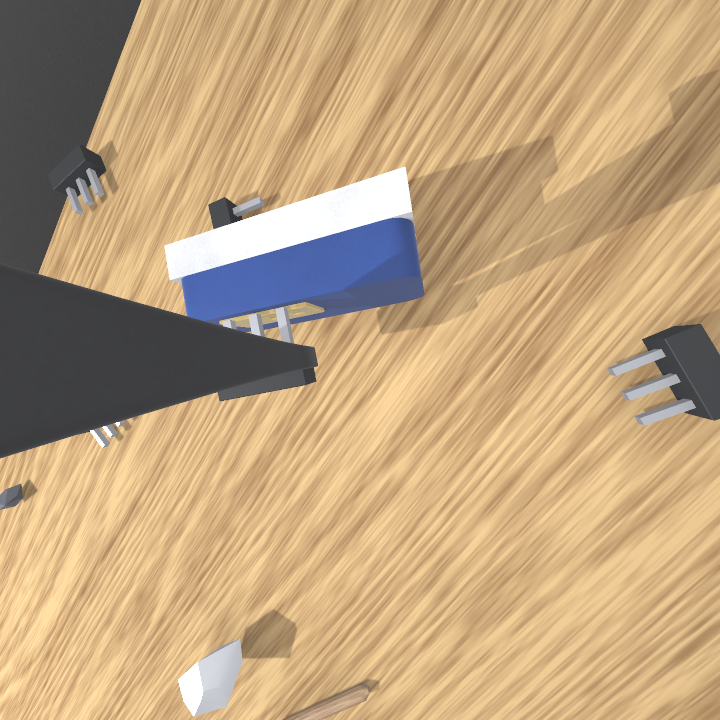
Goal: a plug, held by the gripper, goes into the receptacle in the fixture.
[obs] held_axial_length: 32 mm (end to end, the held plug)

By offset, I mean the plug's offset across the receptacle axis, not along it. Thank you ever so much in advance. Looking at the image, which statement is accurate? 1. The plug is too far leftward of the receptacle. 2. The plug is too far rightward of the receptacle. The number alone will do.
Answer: 1
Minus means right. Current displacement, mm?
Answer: 8 mm
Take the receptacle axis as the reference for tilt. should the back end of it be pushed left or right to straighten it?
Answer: left
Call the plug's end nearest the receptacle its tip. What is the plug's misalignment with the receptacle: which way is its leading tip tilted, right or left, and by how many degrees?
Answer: Left, 2 degrees
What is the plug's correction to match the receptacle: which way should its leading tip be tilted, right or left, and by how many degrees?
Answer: Right, 2 degrees
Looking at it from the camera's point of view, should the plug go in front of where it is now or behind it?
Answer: behind
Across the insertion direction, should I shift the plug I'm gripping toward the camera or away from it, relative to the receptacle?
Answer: I should shift it away from the camera.
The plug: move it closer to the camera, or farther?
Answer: Farther
